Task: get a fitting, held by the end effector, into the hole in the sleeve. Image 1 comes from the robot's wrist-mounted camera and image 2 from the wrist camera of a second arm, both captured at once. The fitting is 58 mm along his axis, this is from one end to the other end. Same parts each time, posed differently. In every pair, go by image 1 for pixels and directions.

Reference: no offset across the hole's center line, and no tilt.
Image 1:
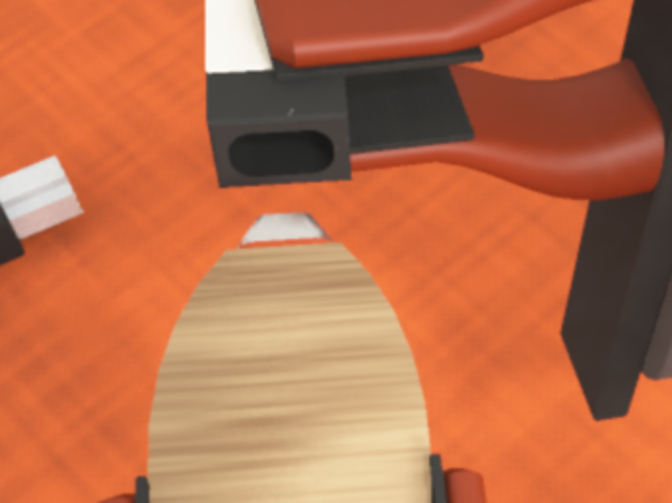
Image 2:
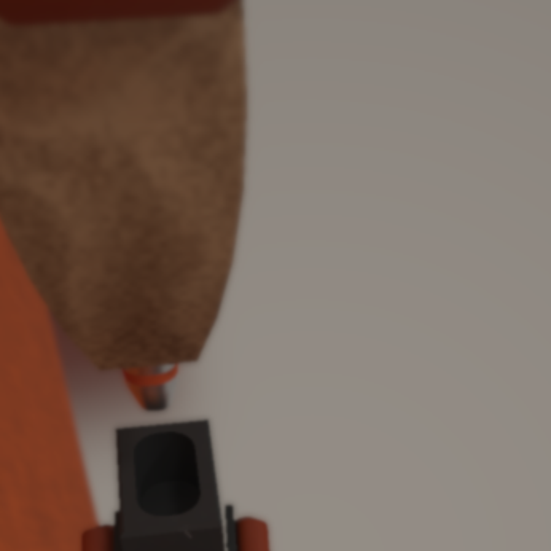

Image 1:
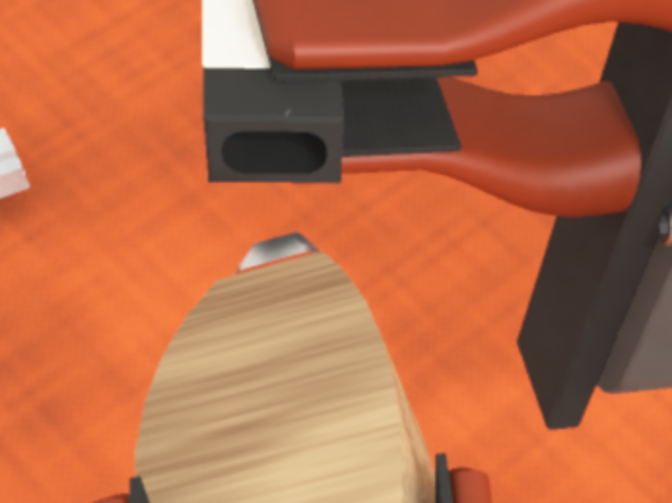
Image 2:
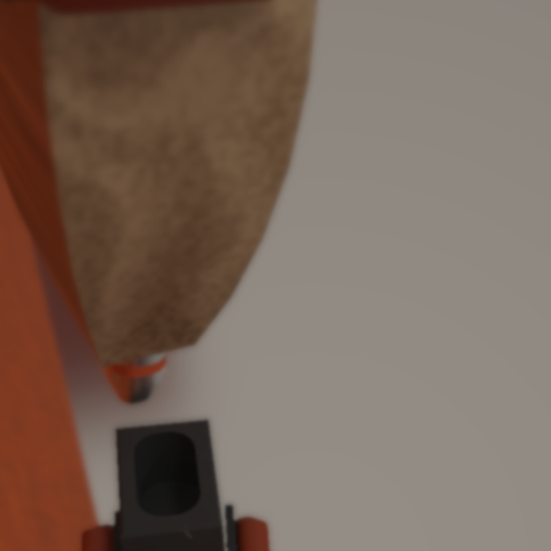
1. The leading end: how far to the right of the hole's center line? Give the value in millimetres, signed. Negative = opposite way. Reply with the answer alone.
0.0
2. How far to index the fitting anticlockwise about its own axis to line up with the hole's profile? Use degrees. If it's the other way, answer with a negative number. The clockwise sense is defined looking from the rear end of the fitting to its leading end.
-19
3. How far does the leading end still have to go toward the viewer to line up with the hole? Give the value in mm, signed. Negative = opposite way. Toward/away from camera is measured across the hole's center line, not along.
2.2
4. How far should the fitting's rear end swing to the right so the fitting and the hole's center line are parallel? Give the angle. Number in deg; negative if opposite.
-1
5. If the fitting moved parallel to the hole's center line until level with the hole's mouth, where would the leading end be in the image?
(275,169)

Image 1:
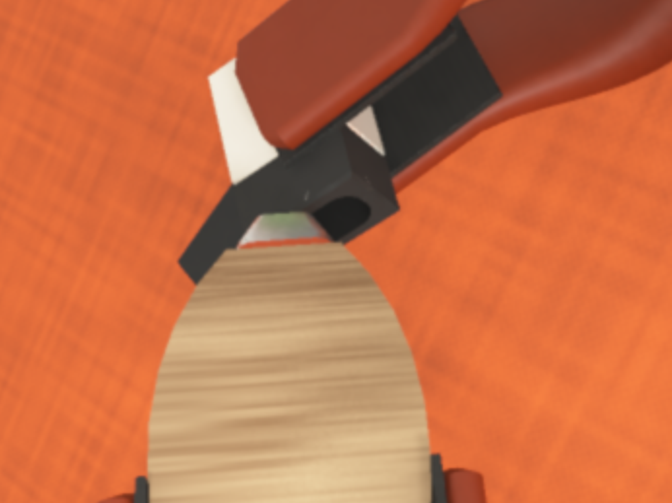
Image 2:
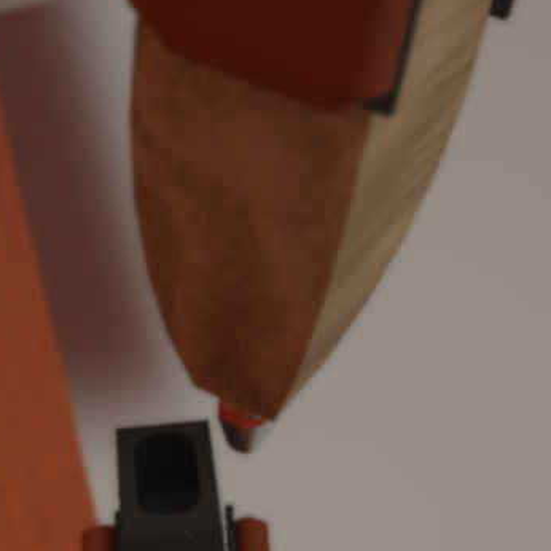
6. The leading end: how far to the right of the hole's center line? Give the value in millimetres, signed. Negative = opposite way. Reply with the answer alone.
-3.8
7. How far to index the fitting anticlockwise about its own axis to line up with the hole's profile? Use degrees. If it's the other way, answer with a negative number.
34
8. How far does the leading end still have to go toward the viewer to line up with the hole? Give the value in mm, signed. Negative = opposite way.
-7.0
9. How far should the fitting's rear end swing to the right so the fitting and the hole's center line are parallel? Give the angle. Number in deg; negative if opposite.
8
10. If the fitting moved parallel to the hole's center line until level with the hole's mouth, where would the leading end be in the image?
(277,193)
